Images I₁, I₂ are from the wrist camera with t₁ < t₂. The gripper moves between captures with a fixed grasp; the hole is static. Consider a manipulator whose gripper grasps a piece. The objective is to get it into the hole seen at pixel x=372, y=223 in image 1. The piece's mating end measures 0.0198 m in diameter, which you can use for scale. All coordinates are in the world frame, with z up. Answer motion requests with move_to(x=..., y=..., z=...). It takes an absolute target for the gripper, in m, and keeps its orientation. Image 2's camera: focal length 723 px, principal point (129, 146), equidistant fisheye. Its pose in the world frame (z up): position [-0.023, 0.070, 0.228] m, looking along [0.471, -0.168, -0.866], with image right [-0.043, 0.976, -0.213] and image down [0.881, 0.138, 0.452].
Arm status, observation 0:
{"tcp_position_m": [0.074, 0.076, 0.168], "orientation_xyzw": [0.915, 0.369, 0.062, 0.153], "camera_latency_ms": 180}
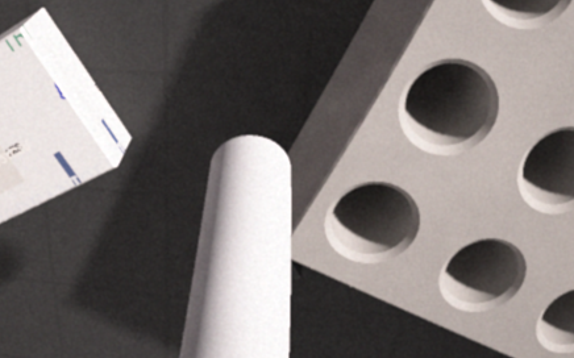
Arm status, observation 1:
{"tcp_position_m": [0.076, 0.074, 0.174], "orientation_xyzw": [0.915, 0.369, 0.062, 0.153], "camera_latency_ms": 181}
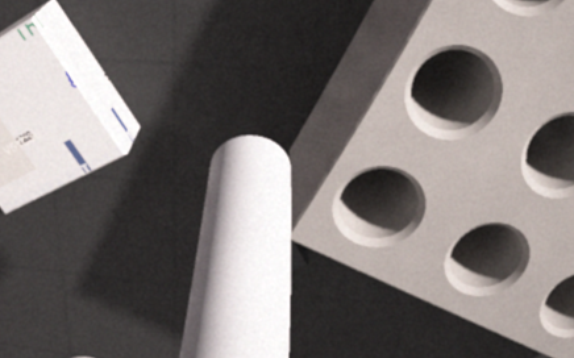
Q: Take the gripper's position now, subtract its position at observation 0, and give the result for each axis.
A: [0.002, -0.002, 0.006]
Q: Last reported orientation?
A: [0.915, 0.369, 0.062, 0.153]
